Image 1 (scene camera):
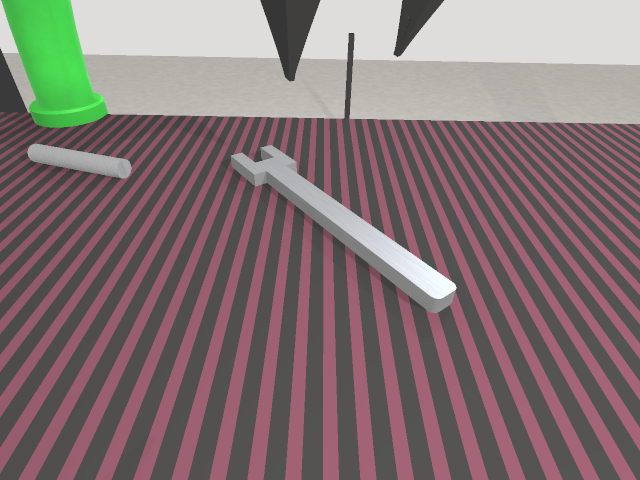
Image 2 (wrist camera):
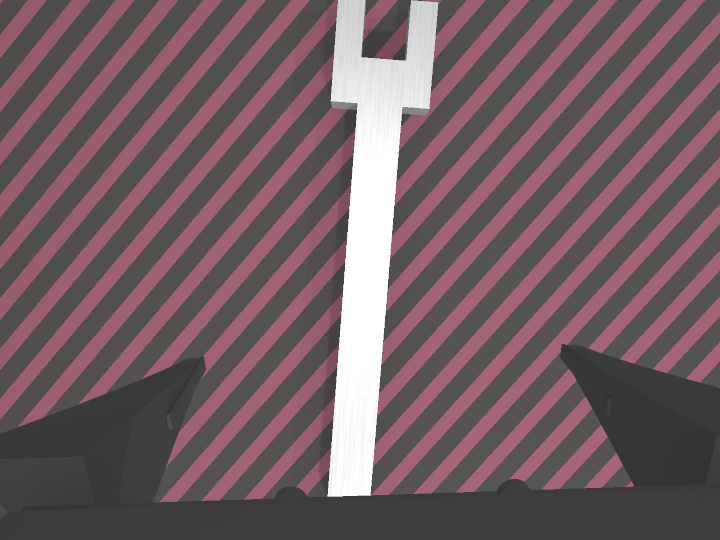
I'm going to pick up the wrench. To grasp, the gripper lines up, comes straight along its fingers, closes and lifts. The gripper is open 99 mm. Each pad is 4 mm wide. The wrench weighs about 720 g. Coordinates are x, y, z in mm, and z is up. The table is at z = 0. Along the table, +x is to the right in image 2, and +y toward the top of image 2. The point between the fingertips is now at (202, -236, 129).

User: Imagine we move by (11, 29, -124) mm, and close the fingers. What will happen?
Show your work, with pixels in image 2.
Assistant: Open fingertips: (300, 249) and (488, 242)
Their height above the table: 6 mm
Way in: clear.
The fingers overlap it by 8 mm from their tips.
Width at the pads: 23 mm
Once gripped, the pads press on it about 5° from head-on.
Weight: about 720 g
Center of mass: (368, 245)
The pads can hold that.
Answer: It's held firmly, and lifts cleanly.

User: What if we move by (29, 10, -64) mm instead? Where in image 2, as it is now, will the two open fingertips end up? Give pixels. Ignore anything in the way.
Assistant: (324, 298) and (567, 289)

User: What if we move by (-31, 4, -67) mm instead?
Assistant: (180, 313) and (419, 305)
